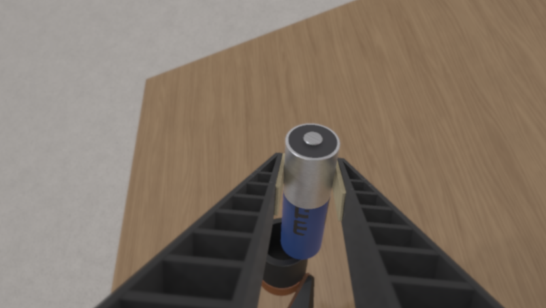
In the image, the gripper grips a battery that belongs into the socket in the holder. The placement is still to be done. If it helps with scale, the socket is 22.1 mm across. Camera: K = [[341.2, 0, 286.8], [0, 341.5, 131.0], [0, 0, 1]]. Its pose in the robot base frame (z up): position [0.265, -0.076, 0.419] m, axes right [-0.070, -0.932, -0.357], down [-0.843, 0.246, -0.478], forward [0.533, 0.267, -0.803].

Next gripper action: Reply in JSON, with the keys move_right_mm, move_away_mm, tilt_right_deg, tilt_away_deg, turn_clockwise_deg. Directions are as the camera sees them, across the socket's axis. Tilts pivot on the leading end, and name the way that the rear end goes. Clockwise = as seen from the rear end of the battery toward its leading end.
{"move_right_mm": -9.4, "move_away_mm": 0.0, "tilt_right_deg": 0, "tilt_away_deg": 0, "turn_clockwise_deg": 0}
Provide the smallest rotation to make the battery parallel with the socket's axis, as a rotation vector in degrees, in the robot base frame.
[0, 0, 0]
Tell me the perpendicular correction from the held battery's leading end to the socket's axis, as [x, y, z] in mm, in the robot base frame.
[1.5, 8.6, 3.4]
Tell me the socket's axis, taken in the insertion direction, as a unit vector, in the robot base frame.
[-0.29, 0.39, -0.87]
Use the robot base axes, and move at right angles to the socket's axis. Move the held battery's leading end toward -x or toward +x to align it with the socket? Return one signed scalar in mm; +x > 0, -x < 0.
+2
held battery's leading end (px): [301, 240]
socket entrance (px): [283, 240]
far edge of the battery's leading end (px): [302, 223]
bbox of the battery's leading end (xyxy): [280, 223, 321, 259]
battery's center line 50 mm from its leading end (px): [308, 175]
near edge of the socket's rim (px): [280, 260]
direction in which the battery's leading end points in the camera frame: [-0.04, 0.76, 0.65]
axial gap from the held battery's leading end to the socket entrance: 1 mm
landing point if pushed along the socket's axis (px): [301, 242]
